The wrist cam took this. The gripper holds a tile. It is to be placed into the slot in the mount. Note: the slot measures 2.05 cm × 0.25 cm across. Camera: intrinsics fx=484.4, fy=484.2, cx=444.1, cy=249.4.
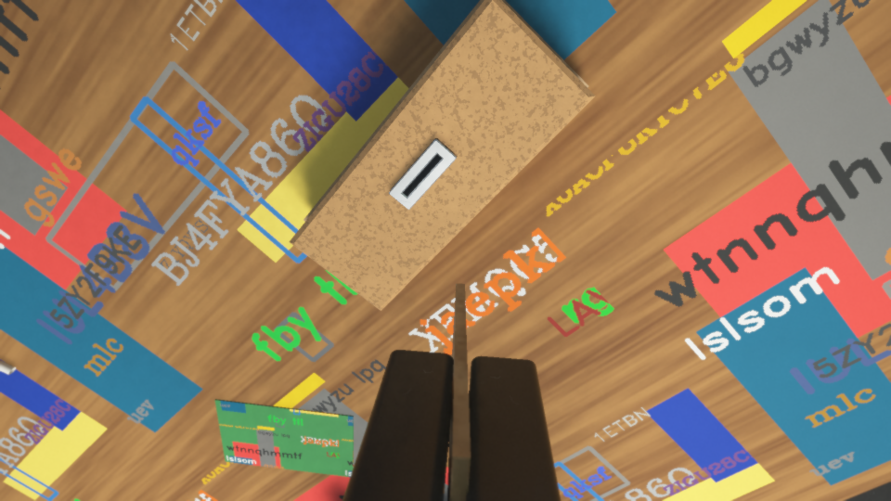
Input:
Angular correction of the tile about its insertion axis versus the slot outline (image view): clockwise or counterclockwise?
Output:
clockwise
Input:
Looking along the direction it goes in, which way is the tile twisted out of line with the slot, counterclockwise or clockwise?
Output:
It's twisted 39° counterclockwise out of line.
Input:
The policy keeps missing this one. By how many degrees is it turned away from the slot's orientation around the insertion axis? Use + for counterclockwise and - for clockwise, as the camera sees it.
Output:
39°
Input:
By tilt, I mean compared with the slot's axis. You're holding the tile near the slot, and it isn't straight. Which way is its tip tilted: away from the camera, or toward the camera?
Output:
away
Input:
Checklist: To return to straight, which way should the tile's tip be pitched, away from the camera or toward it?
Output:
The tip should be pitched 10° toward the camera.
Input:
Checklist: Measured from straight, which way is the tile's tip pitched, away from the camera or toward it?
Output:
The tip is pitched 10° away from the camera.
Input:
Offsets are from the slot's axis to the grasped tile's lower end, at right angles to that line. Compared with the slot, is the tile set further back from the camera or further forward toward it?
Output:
Further back
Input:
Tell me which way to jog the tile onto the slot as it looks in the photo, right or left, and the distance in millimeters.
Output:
Left, 20 millimeters
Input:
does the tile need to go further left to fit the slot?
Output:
yes
